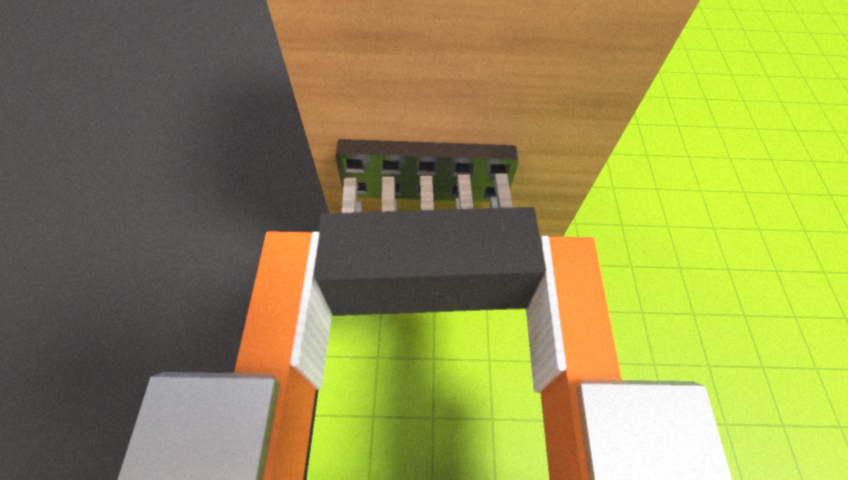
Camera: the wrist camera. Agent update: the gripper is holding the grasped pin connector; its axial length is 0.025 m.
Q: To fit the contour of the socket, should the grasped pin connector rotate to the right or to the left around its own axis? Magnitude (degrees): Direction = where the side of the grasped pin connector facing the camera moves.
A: right, 1 deg

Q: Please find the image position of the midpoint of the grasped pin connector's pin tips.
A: (426, 191)

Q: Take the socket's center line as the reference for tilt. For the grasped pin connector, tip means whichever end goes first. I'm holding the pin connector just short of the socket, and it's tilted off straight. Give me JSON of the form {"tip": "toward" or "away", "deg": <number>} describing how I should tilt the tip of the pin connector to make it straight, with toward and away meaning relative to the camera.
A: {"tip": "toward", "deg": 2}

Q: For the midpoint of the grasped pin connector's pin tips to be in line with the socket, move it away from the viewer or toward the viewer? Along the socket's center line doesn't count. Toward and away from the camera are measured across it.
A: away

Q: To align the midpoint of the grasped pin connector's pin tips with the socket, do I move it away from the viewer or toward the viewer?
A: away

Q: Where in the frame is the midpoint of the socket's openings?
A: (426, 179)

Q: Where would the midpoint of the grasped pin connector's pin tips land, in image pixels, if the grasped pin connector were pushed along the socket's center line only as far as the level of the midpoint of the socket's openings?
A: (426, 176)

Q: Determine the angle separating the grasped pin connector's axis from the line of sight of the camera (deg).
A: 51 deg

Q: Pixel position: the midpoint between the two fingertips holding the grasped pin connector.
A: (430, 256)

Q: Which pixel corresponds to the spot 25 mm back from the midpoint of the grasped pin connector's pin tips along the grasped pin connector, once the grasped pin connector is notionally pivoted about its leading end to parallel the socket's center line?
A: (423, 295)

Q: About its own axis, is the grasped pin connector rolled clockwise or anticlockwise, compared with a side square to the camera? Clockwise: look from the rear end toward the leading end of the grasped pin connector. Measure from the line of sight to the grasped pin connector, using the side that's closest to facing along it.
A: clockwise

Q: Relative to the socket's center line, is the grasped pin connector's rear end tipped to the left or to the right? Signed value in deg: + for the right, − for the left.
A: 3

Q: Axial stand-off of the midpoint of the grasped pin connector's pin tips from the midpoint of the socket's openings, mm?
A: 4 mm

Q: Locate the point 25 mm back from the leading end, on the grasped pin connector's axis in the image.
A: (431, 293)
